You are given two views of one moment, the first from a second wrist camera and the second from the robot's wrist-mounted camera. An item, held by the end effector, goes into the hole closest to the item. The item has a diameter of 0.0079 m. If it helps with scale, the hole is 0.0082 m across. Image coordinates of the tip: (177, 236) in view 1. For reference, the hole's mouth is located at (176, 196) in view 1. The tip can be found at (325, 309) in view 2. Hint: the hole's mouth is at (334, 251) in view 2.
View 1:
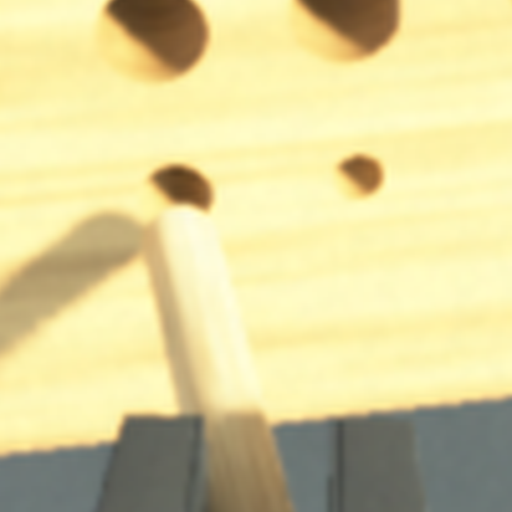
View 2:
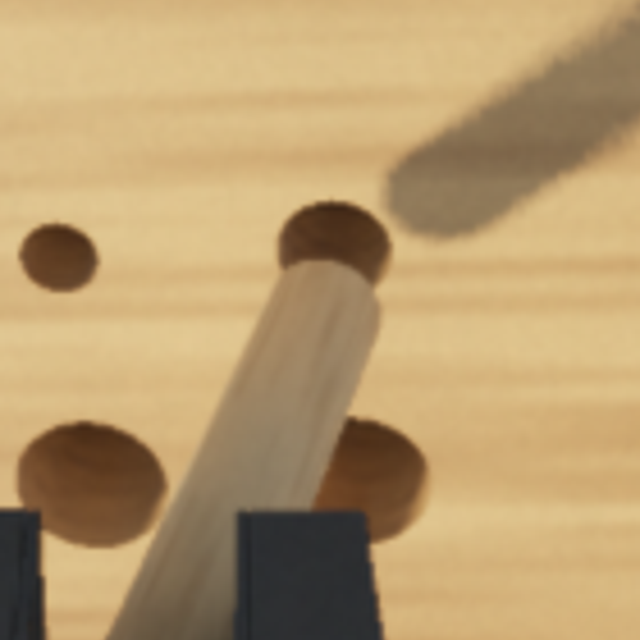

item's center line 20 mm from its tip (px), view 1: (208, 360)
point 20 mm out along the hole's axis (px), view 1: (180, 307)
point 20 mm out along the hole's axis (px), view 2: (309, 409)
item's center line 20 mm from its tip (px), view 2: (259, 462)
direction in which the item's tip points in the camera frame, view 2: [0.22, -0.50, 0.84]
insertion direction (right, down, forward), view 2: [0.10, -0.55, 0.83]
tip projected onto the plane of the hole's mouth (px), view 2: (334, 252)
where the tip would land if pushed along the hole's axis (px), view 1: (176, 196)
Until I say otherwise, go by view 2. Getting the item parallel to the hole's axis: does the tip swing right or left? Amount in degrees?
7.3° left
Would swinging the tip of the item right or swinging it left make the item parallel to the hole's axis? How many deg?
7.3° left
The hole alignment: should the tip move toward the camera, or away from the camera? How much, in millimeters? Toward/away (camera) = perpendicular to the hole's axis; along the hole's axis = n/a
0.0 mm
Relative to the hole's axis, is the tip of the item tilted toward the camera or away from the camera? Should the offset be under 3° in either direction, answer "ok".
ok
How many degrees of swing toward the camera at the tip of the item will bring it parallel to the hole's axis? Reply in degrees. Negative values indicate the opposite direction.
1.7
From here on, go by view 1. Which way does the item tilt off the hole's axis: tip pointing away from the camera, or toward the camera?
toward
